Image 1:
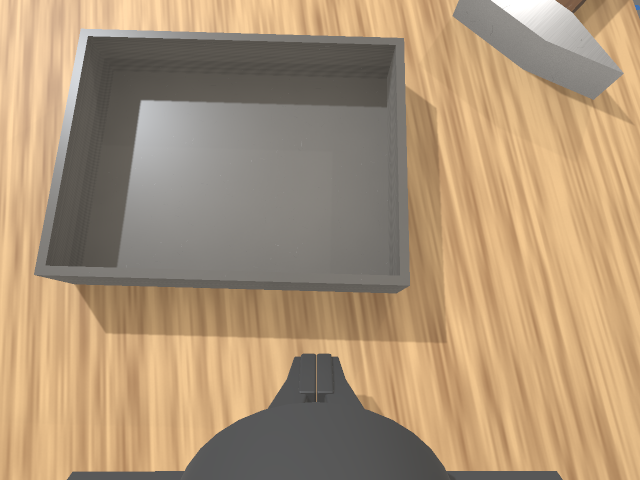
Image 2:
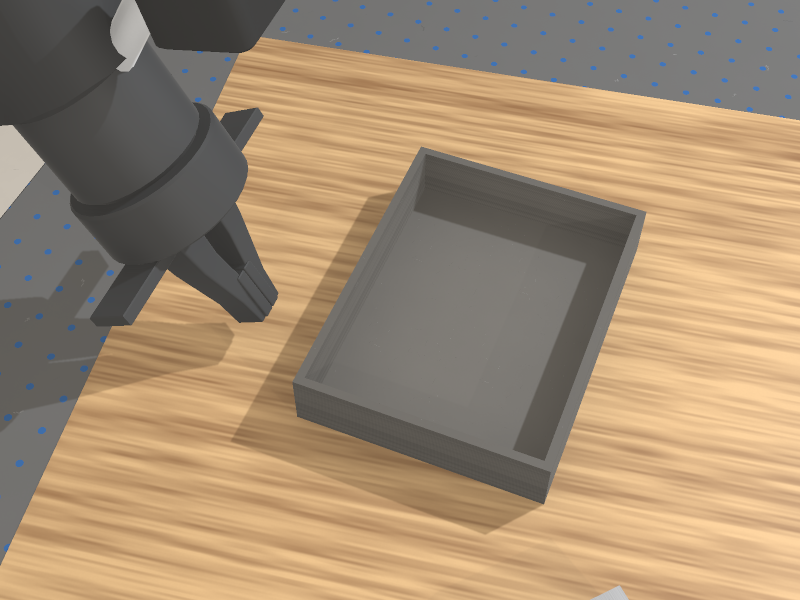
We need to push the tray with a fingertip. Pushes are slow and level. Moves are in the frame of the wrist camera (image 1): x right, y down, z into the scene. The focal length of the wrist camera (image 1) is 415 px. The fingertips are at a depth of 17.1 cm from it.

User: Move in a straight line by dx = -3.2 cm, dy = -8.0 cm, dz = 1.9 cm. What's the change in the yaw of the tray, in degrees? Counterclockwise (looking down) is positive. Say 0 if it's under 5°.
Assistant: 0

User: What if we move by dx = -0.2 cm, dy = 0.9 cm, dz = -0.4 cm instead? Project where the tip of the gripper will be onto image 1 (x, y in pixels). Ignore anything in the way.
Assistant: (310, 397)
